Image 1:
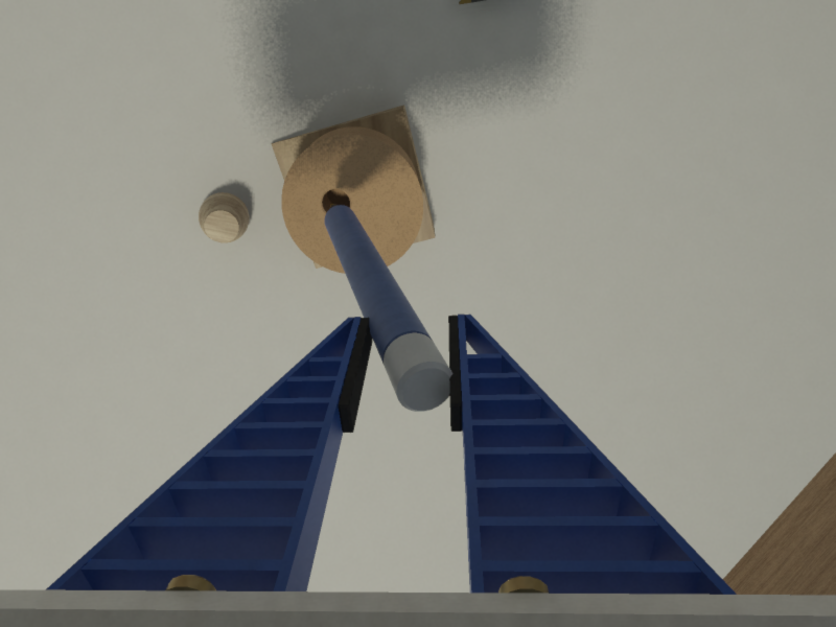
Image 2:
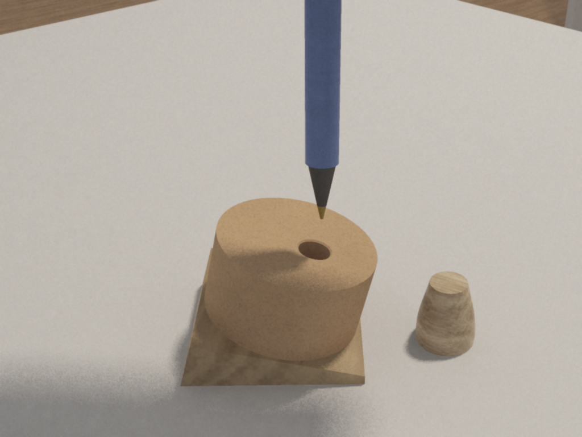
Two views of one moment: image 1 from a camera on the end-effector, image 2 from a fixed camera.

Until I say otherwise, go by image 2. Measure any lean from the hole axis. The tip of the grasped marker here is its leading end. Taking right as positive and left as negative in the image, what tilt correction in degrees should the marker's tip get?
-13°
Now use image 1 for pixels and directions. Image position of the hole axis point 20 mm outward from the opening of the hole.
[331, 214]
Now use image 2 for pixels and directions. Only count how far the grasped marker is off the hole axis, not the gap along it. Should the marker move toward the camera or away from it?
away
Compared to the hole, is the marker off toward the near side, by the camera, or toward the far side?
Toward the near side, 3 mm.
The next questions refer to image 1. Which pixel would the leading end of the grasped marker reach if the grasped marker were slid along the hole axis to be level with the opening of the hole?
[335, 196]
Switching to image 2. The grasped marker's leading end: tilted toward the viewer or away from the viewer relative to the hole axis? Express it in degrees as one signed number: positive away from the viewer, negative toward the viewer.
-5
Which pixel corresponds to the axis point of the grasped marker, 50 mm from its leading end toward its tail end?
[322, 91]
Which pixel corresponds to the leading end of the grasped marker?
[321, 218]
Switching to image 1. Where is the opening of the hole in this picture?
[336, 203]
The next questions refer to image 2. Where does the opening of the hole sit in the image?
[314, 249]
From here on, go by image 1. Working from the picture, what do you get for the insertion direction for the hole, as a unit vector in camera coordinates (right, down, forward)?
[-0.05, -0.42, 0.91]
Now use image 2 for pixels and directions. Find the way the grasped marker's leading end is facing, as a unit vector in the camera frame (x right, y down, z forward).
[0.01, 0.91, 0.42]
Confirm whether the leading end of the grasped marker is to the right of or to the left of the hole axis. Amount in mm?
0 mm
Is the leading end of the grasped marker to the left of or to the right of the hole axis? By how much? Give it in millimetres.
0 mm
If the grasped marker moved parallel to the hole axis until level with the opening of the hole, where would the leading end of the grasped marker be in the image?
[312, 253]
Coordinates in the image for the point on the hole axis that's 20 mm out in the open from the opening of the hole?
[325, 206]
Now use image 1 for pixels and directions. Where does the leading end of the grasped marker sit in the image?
[332, 205]
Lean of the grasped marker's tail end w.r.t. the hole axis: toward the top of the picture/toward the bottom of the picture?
down
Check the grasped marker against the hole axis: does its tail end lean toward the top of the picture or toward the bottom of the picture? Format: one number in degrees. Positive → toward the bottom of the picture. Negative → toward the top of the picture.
3
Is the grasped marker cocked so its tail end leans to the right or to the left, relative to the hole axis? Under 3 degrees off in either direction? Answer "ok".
right
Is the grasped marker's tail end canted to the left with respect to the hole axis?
no
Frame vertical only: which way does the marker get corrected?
Toward the bottom
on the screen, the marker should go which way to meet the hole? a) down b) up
a
